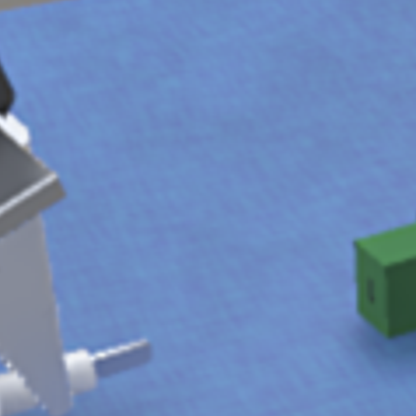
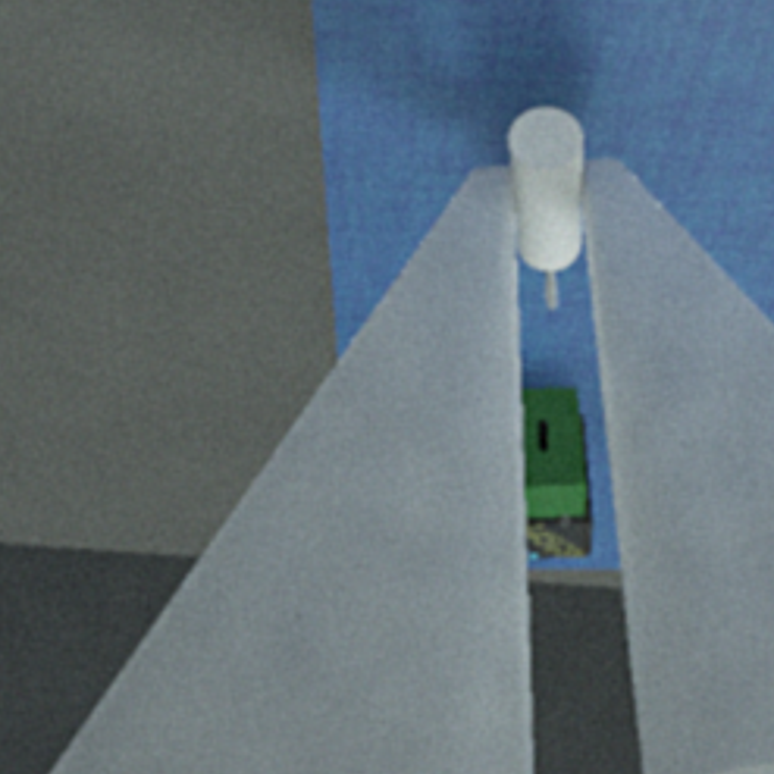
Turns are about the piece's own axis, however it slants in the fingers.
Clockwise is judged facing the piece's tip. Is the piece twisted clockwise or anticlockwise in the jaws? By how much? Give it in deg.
0.0 deg

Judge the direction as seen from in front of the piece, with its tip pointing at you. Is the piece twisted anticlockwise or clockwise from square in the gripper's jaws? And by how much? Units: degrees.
0.0 deg
